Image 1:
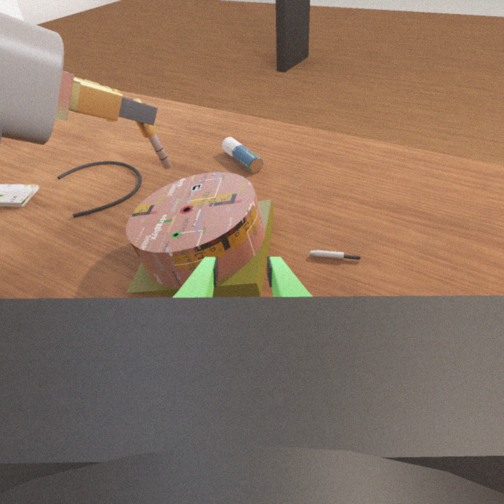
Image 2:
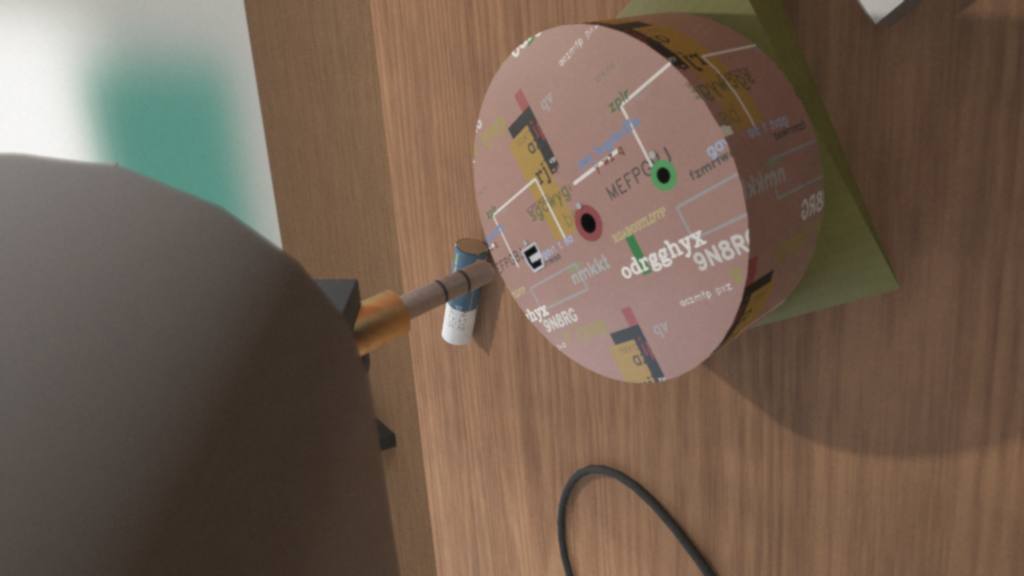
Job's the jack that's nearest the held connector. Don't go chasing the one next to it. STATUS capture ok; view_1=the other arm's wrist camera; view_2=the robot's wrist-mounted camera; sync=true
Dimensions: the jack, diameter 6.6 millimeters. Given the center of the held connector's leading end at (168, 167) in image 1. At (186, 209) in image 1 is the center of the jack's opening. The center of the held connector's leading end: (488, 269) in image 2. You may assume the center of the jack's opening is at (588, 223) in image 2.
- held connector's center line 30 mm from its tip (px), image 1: (150, 133)
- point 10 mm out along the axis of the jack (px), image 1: (182, 199)
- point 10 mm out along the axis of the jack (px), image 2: (565, 232)
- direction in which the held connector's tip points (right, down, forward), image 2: [0.71, -0.36, 0.61]
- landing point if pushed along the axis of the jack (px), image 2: (587, 228)
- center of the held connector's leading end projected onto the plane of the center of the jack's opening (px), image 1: (185, 208)
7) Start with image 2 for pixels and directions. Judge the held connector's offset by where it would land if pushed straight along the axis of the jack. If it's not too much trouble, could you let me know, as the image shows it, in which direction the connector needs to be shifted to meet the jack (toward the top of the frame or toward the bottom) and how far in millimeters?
Toward the top of the frame, 1 mm
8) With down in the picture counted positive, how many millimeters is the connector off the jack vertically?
1 mm
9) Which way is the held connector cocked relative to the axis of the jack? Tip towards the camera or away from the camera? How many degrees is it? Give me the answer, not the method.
away, 5°
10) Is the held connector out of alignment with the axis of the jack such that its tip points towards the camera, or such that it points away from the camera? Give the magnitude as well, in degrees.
away, 5°
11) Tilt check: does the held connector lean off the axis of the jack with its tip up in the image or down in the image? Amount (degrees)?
up, 2°
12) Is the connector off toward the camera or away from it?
away
